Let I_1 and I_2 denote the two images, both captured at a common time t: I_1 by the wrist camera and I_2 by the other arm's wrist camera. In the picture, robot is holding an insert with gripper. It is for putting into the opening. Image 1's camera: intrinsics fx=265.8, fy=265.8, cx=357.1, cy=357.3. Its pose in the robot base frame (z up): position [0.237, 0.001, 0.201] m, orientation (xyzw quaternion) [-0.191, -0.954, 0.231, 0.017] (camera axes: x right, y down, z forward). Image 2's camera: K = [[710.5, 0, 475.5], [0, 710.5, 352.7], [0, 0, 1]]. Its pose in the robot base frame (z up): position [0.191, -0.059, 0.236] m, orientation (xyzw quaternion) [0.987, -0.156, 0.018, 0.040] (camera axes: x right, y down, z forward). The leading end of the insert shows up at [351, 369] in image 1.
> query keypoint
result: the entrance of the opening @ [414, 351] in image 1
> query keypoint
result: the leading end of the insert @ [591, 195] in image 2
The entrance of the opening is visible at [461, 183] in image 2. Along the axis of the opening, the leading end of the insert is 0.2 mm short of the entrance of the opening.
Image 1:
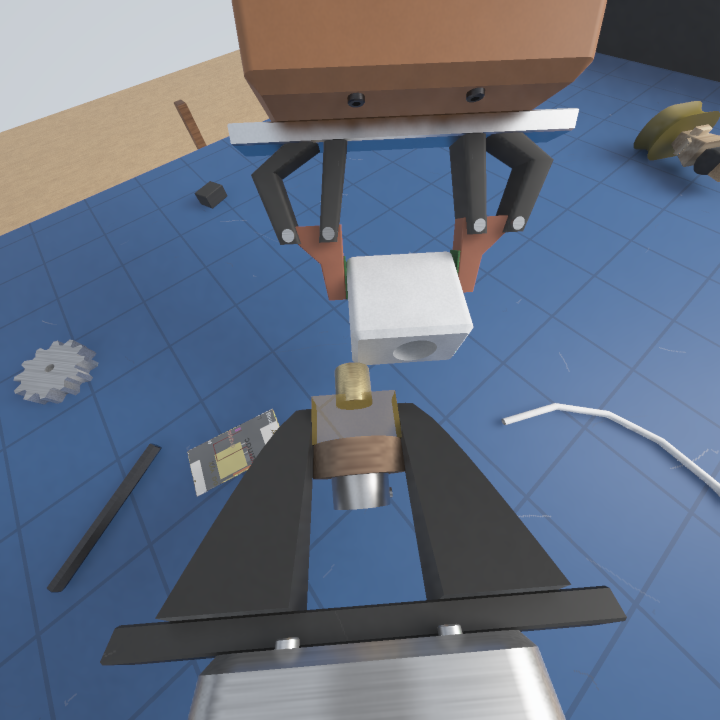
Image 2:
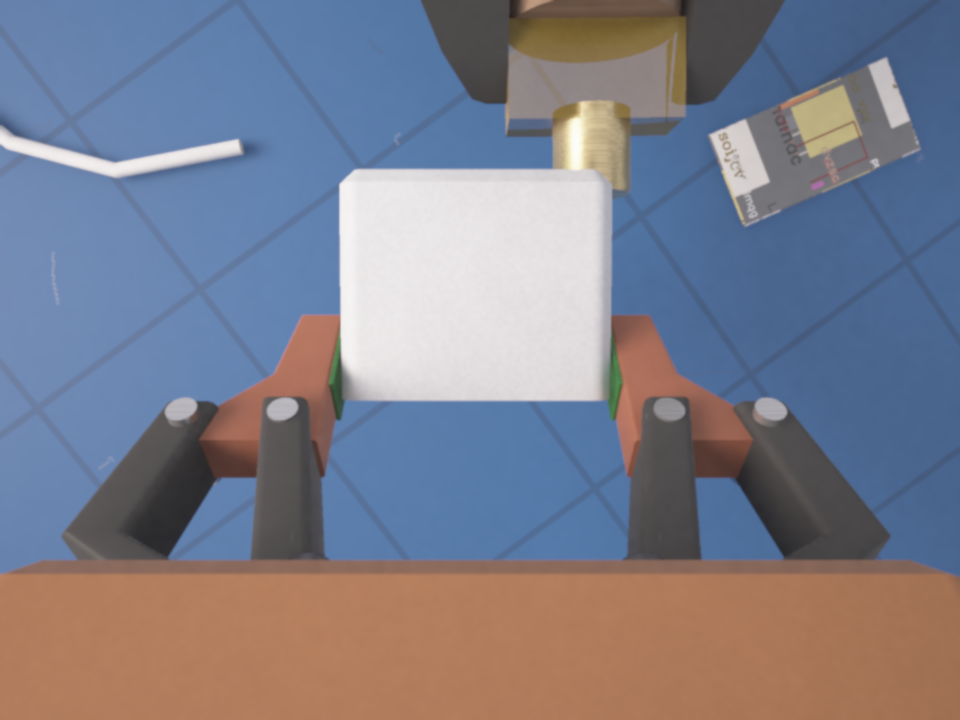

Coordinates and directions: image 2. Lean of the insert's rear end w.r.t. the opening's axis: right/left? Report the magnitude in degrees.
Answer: left, 0.6°

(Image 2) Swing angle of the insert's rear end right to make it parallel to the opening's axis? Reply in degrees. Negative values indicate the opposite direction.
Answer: 0.6

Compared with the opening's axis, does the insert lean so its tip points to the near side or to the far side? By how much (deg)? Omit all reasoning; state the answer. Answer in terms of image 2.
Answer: far side, 0.1°

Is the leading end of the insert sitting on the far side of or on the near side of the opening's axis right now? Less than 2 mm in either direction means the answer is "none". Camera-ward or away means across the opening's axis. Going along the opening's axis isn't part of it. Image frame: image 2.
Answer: far side

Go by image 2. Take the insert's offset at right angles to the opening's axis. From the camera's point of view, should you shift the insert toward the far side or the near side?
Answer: The near side

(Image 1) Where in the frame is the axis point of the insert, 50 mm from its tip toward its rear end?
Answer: [361, 493]

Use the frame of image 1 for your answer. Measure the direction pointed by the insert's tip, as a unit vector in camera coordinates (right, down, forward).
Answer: [-0.08, -0.90, 0.43]

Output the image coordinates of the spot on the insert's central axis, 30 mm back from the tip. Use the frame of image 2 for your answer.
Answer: [591, 43]

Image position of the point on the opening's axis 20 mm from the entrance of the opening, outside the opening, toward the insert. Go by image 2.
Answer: [461, 72]

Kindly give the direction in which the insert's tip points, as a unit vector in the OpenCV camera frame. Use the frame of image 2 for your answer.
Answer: [0.01, 1.00, 0.05]

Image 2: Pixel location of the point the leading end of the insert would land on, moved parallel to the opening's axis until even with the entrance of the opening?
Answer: [591, 196]

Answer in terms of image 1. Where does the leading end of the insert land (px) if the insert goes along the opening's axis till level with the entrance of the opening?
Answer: [351, 368]
